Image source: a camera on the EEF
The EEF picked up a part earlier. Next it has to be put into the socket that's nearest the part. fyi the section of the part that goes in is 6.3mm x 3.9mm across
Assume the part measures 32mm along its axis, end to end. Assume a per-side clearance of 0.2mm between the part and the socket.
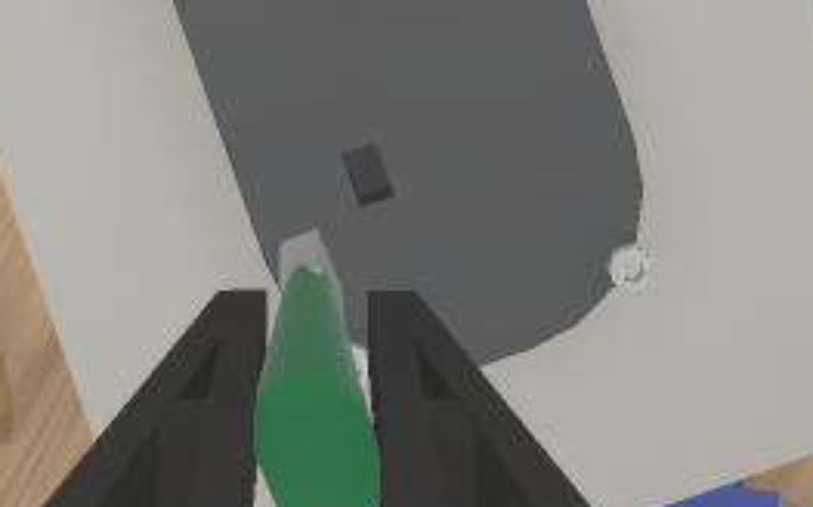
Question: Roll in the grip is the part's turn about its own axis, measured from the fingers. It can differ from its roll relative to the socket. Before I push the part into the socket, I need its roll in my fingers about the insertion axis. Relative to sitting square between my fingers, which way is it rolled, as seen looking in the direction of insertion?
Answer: Counterclockwise

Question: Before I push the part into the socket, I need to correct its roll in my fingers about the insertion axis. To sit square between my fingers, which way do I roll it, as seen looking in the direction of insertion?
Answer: Clockwise

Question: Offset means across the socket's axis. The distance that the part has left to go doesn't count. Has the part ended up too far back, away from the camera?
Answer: Yes

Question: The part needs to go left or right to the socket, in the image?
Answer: Right

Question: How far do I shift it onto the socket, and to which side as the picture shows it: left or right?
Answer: 6.8 mm to the right

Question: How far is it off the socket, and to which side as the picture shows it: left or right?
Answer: 6.8 mm to the left
